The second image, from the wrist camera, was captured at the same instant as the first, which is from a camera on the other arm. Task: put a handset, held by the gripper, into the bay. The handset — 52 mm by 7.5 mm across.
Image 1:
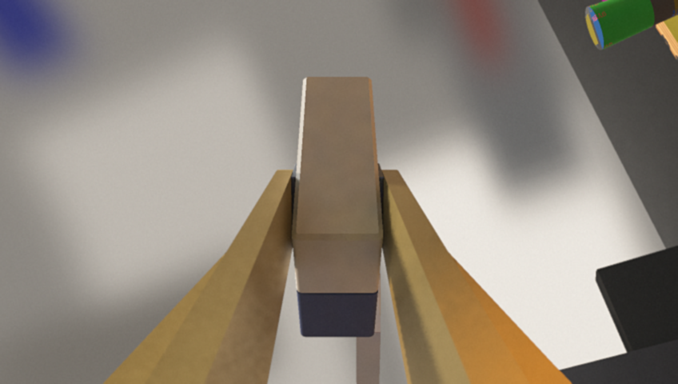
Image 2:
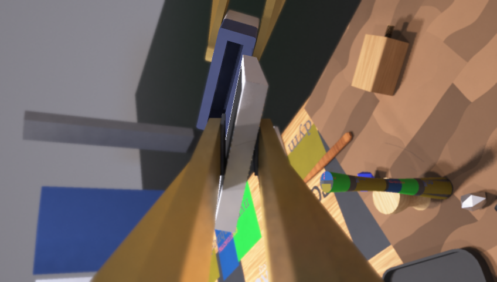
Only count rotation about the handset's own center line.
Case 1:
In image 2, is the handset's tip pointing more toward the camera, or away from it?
Away
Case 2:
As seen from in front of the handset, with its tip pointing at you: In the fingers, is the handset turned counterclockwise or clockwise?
Counterclockwise
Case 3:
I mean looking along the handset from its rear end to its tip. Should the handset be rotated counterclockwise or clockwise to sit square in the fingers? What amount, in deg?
11 degrees counterclockwise
